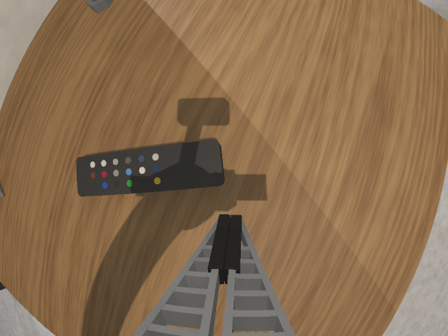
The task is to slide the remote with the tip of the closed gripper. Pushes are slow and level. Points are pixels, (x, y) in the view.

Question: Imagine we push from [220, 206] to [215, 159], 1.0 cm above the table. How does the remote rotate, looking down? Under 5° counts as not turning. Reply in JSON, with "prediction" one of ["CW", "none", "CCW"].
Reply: {"prediction": "CCW"}
